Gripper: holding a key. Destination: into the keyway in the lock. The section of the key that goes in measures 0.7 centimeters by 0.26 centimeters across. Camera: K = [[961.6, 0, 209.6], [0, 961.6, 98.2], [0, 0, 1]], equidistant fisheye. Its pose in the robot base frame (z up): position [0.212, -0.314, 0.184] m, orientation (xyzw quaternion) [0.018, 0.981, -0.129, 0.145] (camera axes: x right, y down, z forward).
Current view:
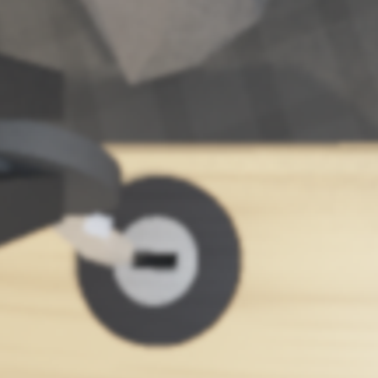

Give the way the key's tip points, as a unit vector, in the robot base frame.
[0.06, 0.19, -0.98]
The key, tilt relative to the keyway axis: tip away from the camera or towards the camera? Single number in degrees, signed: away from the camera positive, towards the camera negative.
+1
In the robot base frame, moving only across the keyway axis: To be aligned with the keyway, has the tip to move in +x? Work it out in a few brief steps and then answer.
Move down in the image ≈ -0.7 mm, along [0.25, 0.97, 0.00]
Move away from the camera ≈ -3.2 mm, along [0.97, -0.25, 0.00]
x: -0.7 × 0.25 + -3.2 × 0.97 = -3.3 mm
=> No
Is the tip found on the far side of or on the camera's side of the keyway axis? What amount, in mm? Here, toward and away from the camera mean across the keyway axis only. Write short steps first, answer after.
Tip at [117, 256], keyway at [154, 260]
Gap along the axis ≈ 6.8 mm
Pushed straight in, it lands at [134, 260]
Its miss has a component of 19.8 px away from the camera
Scale that way ≈ 6.26 px/mm
Offset = 19.8 / 6.26 = 3.2 mm
=> Far side, 3.2 mm
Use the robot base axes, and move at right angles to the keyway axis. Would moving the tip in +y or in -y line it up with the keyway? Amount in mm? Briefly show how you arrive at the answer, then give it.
Move down in the image ≈ -0.7 mm, along [0.25, 0.97, 0.00]
Move away from the camera ≈ -3.2 mm, along [0.97, -0.25, 0.00]
y: -0.7 × 0.97 + -3.2 × -0.25 = 0.1 mm
=> +y, 0.1 mm
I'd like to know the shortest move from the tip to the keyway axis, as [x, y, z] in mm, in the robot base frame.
[-3.2, 0.1, 0.0]
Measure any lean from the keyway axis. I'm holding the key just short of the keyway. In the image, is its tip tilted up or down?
Down
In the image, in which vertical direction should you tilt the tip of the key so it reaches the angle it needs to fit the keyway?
Up
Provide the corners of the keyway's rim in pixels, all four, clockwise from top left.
[132, 250], [178, 252], [177, 271], [131, 269]
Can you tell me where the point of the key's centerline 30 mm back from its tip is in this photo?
[36, 182]
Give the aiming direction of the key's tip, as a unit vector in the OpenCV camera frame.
[0.23, 0.43, 0.88]
